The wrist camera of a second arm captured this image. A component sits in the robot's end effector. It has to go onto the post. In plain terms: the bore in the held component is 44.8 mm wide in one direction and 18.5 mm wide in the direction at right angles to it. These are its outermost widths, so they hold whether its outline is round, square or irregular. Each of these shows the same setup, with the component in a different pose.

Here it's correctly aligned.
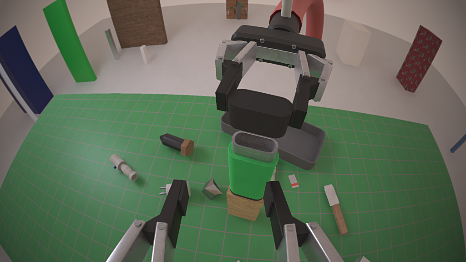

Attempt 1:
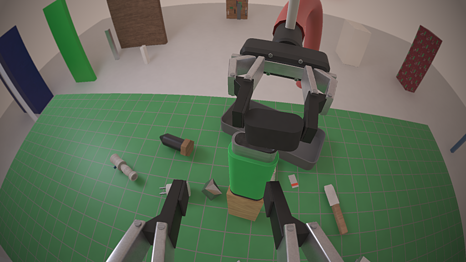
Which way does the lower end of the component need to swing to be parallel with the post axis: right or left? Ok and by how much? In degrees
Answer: 6.1° left

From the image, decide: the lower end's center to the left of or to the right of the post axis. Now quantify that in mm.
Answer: 14.5 mm right

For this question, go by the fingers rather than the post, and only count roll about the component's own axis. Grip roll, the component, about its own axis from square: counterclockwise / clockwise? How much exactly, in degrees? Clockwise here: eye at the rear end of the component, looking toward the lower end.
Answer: 1.0° clockwise

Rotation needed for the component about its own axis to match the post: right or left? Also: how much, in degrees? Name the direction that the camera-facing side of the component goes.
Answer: 0.5° left

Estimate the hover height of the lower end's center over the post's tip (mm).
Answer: 8.1

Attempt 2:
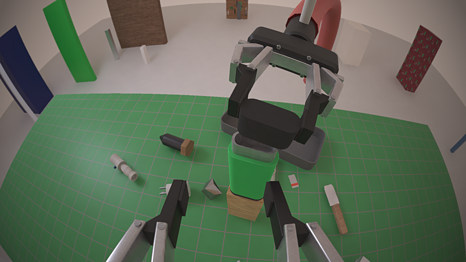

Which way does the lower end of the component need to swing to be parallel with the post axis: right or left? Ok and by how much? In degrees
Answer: 5.6° right

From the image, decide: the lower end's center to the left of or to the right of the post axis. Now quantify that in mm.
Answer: 6.8 mm right

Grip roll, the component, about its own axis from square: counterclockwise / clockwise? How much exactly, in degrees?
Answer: 1.9° counterclockwise

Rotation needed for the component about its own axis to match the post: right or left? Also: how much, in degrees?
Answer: 3.1° right

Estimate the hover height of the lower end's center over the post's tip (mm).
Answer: 16.0

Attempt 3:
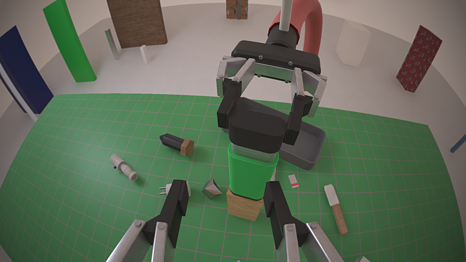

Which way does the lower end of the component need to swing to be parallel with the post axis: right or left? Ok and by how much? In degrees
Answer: 0.0°

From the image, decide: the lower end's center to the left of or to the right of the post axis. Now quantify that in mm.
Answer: 0.2 mm left

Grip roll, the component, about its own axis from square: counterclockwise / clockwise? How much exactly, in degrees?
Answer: 0.0°

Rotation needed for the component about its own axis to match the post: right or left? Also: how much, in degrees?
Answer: 0.0°

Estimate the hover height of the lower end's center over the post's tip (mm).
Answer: 4.3

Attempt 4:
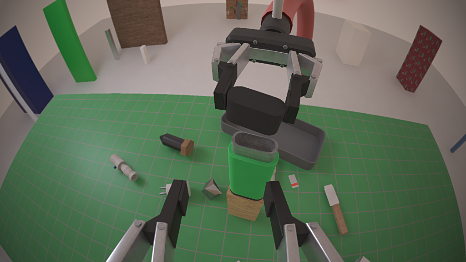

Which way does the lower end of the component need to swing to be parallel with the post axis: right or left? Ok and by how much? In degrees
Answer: 4.5° right

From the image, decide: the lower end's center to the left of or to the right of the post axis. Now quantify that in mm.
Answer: 4.7 mm left

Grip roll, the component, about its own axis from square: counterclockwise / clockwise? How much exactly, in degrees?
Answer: 6.9° clockwise

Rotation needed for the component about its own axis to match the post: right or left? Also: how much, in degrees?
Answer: 4.2° right

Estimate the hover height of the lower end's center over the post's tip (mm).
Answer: 18.0

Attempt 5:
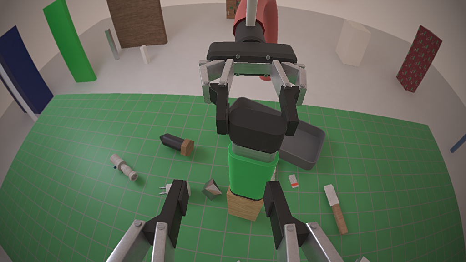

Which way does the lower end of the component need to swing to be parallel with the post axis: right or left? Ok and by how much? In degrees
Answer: 0.0°

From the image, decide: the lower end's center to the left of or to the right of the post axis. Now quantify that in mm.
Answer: 0.1 mm left

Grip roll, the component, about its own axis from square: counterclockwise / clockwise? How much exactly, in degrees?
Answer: 16.1° clockwise

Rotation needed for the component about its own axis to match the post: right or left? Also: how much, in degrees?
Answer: 0.0°

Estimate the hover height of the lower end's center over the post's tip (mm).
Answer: 4.3

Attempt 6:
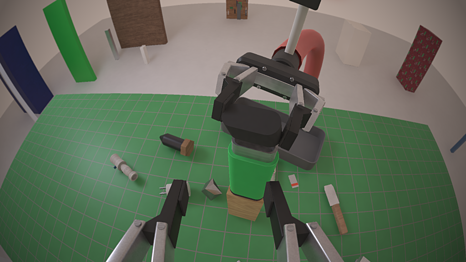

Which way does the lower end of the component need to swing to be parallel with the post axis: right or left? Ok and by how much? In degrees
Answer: 12.1° left

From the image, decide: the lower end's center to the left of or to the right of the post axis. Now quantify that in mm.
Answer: 1.0 mm left

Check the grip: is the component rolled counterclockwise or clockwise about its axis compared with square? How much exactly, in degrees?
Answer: 3.7° counterclockwise

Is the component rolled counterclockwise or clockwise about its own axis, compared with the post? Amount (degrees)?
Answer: 5.7° clockwise

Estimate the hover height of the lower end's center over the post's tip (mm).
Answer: 11.4
